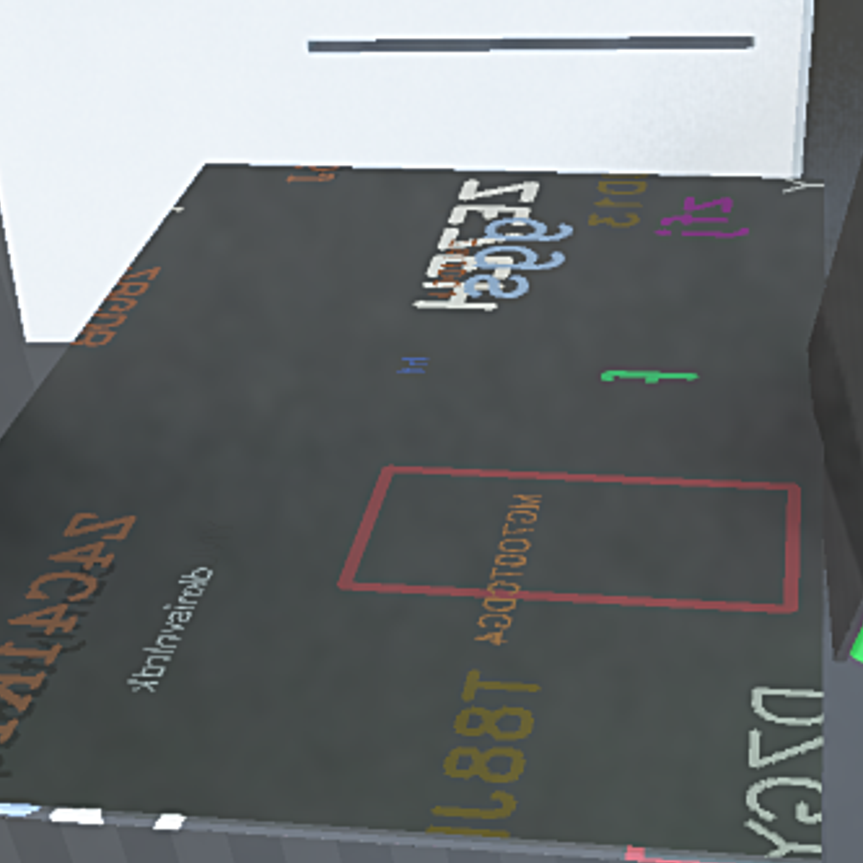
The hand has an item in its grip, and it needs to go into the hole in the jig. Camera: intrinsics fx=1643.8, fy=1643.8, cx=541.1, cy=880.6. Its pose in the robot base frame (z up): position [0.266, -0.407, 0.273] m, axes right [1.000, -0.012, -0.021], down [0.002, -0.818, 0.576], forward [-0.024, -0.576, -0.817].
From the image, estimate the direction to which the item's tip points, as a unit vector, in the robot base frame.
[0.11, 0.14, -0.98]
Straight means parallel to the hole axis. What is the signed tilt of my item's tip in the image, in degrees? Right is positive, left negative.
6°
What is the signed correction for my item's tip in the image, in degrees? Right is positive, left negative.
-6°
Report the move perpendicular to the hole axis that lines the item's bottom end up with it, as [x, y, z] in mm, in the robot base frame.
[0.0, 0.0, 0.0]
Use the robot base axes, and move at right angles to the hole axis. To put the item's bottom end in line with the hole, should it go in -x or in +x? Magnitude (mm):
0.0 mm
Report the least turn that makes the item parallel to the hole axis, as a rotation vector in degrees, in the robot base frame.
[-8, 6, 0]
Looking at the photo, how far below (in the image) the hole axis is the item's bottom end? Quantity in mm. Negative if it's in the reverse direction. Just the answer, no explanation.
0.0
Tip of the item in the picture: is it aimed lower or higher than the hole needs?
higher
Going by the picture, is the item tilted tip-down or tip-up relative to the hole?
tip-up
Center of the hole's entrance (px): [530, 44]
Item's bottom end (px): [509, 174]
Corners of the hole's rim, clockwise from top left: [314, 40], [747, 35], [747, 48], [315, 52]
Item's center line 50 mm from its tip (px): [401, 463]
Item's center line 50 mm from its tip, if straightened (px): [479, 356]
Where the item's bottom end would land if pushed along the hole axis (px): [530, 44]
